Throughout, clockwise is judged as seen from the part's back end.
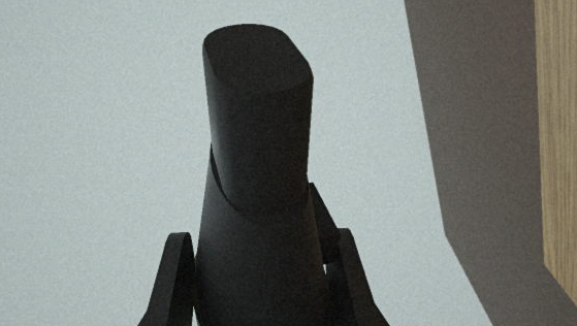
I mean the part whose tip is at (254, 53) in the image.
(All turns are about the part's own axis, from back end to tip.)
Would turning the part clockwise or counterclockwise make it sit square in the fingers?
counterclockwise

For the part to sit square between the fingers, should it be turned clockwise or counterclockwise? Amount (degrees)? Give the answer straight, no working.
13° counterclockwise
